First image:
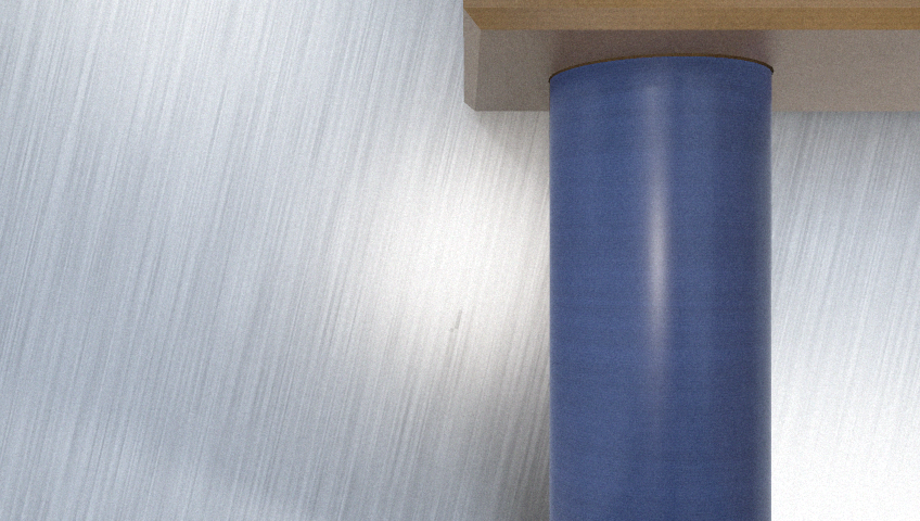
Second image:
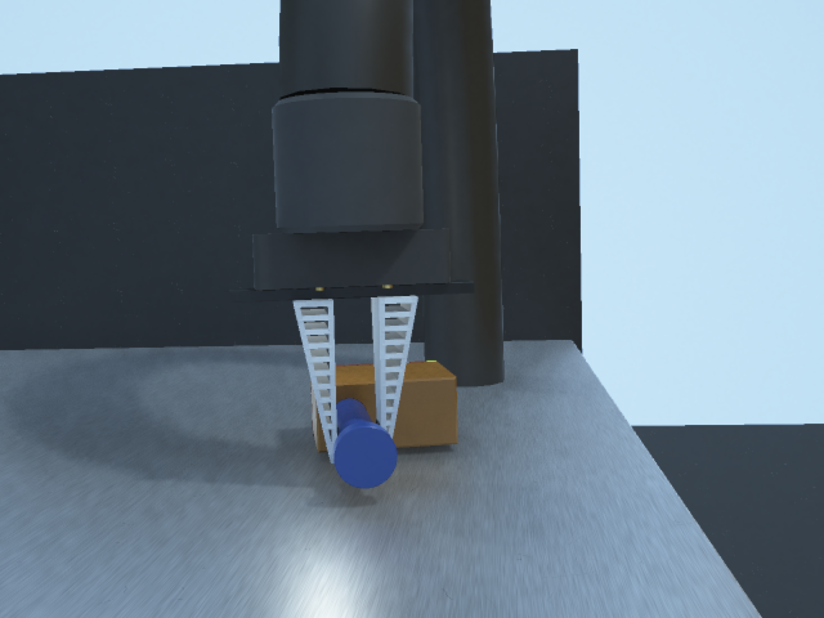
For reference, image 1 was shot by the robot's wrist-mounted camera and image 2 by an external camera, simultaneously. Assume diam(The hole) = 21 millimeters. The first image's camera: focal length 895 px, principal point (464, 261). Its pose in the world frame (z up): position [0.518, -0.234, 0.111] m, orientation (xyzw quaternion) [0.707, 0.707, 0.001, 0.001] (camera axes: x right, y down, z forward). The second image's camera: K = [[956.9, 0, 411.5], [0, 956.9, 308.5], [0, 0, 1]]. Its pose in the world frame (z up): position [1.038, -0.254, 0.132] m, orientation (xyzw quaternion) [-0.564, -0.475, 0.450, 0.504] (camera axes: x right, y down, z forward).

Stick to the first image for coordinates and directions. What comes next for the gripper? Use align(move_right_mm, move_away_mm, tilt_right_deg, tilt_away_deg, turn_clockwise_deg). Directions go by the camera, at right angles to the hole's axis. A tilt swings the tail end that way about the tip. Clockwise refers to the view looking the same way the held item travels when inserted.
align(0.0, 0.0, 0, 0, 0)
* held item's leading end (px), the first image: (657, 80)
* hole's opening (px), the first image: (658, 78)
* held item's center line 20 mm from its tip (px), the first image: (657, 288)
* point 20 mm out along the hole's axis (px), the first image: (658, 287)
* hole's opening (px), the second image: (349, 416)
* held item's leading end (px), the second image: (349, 416)
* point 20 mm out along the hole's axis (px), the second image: (352, 423)
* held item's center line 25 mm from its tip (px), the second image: (352, 425)
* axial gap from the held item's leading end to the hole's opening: 0.2 mm
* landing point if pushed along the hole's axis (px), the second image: (349, 416)
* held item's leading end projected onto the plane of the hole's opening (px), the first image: (657, 78)
